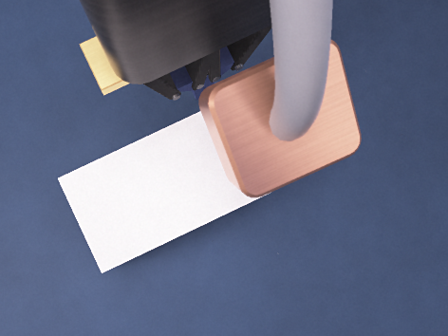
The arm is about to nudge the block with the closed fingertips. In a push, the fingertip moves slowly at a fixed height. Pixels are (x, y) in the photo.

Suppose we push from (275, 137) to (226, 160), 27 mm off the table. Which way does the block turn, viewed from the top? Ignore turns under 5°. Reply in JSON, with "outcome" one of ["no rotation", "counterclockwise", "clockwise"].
{"outcome": "no rotation"}

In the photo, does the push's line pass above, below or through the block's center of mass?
Through it

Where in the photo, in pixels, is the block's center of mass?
(168, 189)
